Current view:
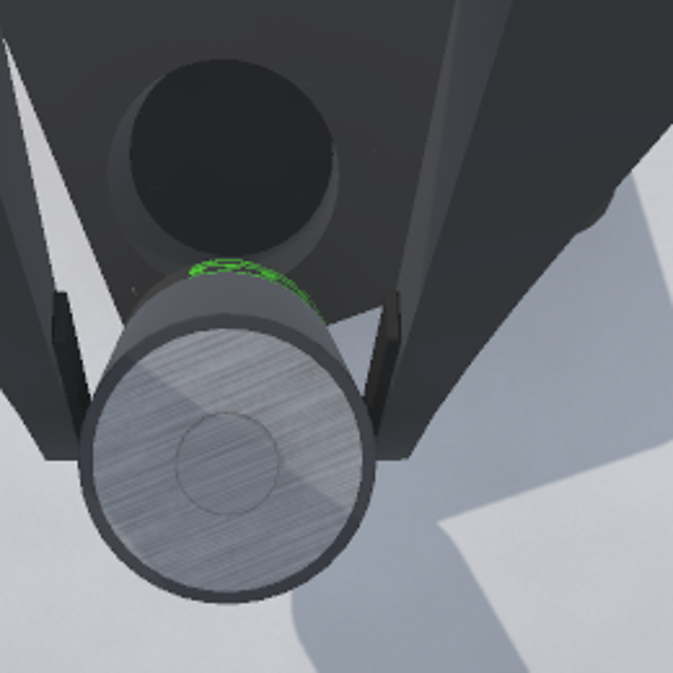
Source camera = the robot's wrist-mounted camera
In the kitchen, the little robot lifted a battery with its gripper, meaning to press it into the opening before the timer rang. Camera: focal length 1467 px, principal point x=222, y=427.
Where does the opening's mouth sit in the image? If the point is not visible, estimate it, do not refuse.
x=222, y=178
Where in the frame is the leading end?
x=225, y=368
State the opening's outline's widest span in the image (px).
233 px
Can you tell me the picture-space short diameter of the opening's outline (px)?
229 px
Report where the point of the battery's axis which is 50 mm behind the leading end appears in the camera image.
x=226, y=441
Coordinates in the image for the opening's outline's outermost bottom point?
x=222, y=291
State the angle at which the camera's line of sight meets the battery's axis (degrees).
10 degrees
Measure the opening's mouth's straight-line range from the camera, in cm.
22.3 cm
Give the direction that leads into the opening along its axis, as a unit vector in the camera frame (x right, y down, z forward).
[0.05, -0.29, 0.96]
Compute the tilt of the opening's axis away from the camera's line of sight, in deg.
7 degrees
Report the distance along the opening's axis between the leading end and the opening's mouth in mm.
Hard to tell when looking along the axis: about 1 to 24 mm. A look from the side would settle it.
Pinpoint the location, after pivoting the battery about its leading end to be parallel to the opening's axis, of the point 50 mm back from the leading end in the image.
x=207, y=473
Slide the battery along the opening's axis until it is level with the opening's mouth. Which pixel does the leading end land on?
x=227, y=357
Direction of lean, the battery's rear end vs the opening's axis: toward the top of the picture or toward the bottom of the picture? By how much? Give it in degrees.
up, 5 degrees
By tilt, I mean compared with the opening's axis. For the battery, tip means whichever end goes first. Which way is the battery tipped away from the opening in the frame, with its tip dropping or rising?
dropping
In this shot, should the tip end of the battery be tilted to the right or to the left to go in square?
It should be tilted to the right.
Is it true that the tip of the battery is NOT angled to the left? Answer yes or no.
no
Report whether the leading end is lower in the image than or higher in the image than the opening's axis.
lower
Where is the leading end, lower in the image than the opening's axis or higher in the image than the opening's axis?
lower
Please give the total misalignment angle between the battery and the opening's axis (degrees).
5 degrees
